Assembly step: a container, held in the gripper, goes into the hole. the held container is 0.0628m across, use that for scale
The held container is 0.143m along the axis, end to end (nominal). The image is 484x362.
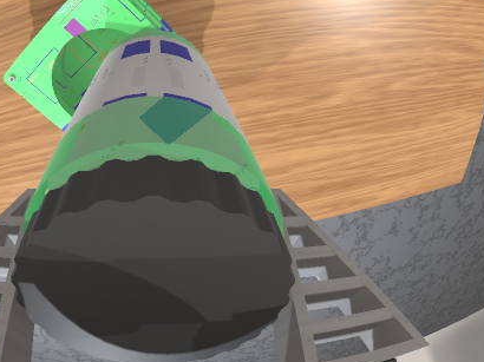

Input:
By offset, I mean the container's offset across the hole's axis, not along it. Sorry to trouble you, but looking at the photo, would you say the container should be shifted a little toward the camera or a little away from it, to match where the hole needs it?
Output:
away
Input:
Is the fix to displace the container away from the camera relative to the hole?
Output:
Yes
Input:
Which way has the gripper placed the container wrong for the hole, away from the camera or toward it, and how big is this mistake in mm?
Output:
Toward the camera, 6 mm.
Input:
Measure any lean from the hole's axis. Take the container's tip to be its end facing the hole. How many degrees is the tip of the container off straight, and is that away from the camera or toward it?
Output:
4.3°, away from the camera
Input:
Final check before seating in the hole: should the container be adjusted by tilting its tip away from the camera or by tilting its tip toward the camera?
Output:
It should be adjusted by tilting its tip 4.3° toward the camera.
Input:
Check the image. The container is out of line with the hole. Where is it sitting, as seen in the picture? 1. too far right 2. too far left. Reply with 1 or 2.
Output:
1
